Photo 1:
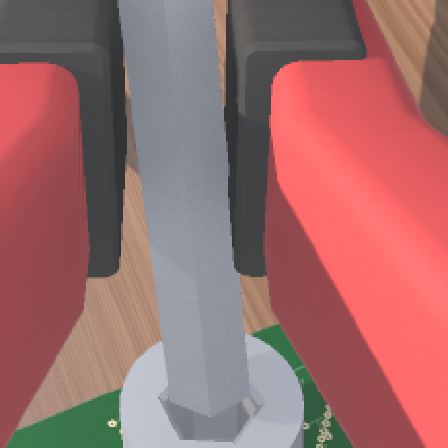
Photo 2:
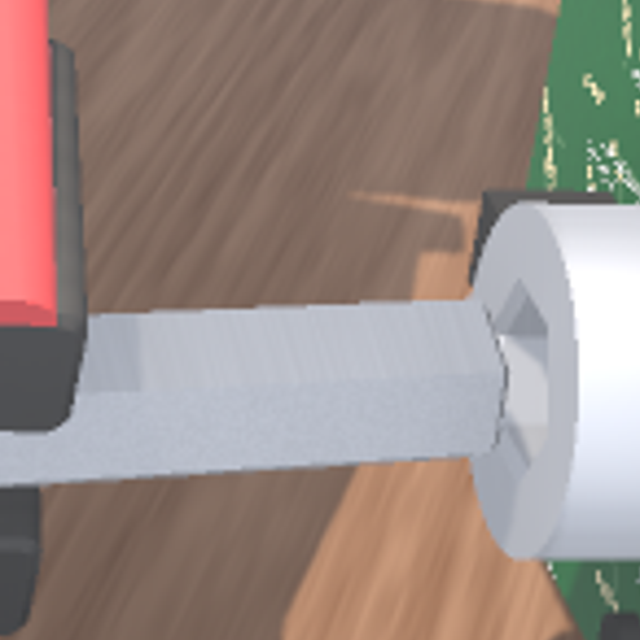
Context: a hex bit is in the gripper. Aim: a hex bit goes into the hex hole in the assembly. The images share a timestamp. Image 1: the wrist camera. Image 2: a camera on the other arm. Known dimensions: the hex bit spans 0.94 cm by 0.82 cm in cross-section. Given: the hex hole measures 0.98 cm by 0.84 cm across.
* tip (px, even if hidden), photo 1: (210, 385)
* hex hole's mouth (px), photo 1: (211, 399)
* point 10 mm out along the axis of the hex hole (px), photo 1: (208, 328)
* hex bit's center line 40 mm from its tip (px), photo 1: (170, 31)
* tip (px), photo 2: (478, 379)
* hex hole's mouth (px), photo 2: (518, 381)
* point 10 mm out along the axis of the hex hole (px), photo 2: (336, 380)
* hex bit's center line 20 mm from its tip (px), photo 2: (116, 398)
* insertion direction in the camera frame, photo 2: [0.96, 0.01, 0.27]
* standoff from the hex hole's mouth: 2.2 mm
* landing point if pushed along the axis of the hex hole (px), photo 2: (518, 379)
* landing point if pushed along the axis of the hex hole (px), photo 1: (210, 400)
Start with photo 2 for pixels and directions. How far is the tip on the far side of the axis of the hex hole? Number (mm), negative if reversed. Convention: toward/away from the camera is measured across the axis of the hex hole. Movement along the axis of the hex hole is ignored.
0.0
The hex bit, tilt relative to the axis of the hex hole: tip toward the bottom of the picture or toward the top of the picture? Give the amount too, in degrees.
up, 3 deg
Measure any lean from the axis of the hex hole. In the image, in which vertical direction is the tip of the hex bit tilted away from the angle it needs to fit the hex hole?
Up
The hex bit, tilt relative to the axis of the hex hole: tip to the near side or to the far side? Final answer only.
far side
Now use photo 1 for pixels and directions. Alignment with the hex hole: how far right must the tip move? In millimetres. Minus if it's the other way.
0.0
